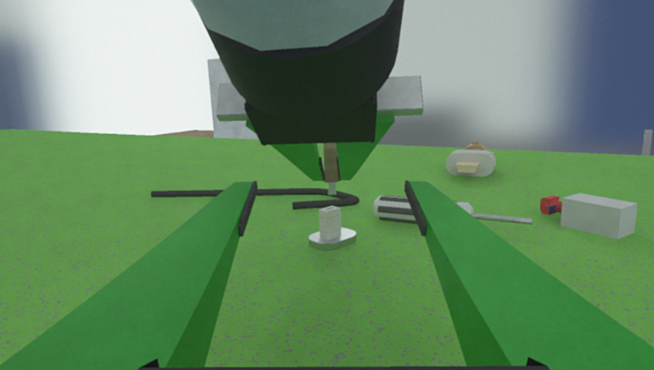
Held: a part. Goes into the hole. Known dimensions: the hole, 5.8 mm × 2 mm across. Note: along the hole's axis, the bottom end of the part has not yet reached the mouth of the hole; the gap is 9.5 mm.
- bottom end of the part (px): (332, 194)
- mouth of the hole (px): (329, 208)
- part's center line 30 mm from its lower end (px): (330, 148)
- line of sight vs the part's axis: 76 deg
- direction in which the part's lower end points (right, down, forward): [0.04, 0.98, 0.21]
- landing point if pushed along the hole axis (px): (332, 208)
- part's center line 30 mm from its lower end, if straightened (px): (330, 148)

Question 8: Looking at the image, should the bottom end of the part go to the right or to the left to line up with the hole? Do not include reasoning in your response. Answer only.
left

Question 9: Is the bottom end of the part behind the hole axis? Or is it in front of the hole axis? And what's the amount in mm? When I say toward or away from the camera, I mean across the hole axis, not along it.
Can't tell exactly from this view: somewhere between 7 mm in front and 4 mm behind. I'd look again from closer, or from another side.

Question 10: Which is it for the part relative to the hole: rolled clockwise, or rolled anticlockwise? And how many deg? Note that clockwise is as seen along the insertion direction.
Can't tell exactly from this view: probably between 81 deg clockwise and 22 deg clockwise. I'd look again from closer, or from another side.

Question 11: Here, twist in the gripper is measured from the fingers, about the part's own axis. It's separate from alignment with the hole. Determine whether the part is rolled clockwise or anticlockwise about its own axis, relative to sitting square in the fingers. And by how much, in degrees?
Can't tell exactly from this view: somewhere between 41 deg clockwise and 18 deg anticlockwise. I'd look again from closer, or from another side.

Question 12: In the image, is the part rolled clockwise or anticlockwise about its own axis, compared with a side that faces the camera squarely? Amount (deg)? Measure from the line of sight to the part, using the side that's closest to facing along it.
Unclear from this view: somewhere between 21 deg clockwise and 38 deg anticlockwise. A closer look or another angle would help.
